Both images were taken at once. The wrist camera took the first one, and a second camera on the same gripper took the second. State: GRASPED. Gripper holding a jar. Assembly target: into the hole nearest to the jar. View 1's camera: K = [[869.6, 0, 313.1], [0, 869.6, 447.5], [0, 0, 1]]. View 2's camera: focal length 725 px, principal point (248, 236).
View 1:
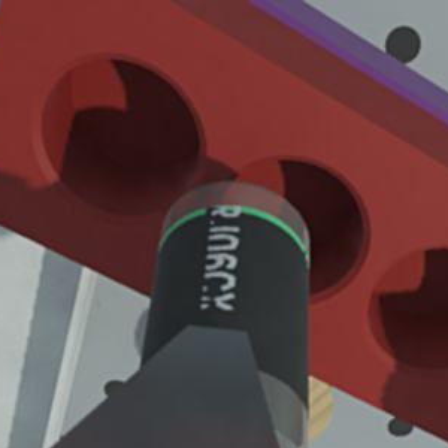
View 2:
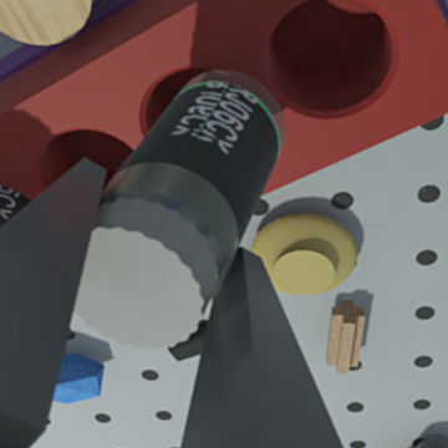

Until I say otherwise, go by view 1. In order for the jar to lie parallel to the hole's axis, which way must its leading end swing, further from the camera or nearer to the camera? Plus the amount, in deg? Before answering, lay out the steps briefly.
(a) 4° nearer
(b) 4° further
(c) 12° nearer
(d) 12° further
If it were straight, the jar would be seen about 27° from end-on
It's seen about 39° from end-on
Its rear end leans 39 - 27 = 12° further from the camera, so its leading end points nearer to the camera
Answer: d
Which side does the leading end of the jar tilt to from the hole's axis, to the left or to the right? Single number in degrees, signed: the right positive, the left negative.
-4
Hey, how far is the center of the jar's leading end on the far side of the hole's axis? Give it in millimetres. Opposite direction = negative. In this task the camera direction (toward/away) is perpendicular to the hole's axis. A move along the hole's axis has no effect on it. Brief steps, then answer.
View 1: leading end at (236, 239), hole at (288, 235)
View 2: leading end at (231, 122), hole at (202, 123)
Let g be the gap along the axis, d the offset away from view 1's camera, and s the offset to the right in view 1
s ≈ -13.5 mm
In view 1 it looks 2.4 mm out along the axis: 0.44 g + 0.89 d + 0.06 s = 2.4
In view 2 it looks -2.2 mm out along the axis: 0.53 g - 0.41 d + 0.74 s = -2.2
Solving: g = 12.7 mm, d = -2.6 mm
Answer: -2.6
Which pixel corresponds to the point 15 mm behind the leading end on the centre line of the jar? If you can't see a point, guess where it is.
(232, 278)
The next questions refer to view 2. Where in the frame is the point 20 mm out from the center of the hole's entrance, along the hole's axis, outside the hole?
(196, 155)
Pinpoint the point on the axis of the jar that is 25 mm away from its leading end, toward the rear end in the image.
(208, 159)
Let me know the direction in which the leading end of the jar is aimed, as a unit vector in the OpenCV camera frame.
[0.24, -0.56, 0.79]
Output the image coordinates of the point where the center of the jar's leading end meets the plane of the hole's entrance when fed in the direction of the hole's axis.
(233, 102)
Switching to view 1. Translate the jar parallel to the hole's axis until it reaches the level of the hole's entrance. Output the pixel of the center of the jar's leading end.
(240, 217)
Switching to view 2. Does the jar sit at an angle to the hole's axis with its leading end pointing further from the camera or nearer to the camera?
Further
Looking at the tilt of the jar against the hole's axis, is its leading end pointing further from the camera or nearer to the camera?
Further
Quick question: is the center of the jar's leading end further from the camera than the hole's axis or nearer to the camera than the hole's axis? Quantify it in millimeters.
Nearer, 10.2 mm
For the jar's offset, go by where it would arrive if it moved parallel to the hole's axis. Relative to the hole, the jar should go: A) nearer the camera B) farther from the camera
B
